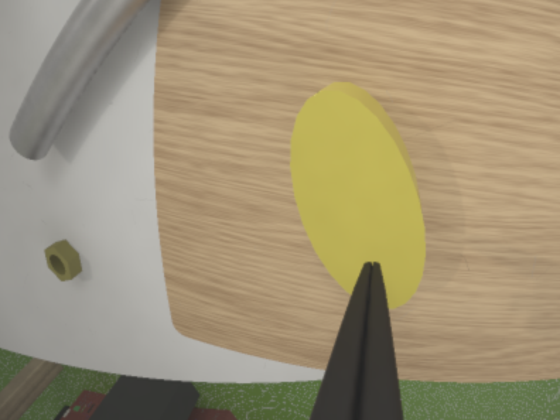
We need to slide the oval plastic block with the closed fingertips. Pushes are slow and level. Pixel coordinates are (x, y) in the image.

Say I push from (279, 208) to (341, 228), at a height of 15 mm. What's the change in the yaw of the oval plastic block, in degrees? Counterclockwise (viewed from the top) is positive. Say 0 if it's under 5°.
18
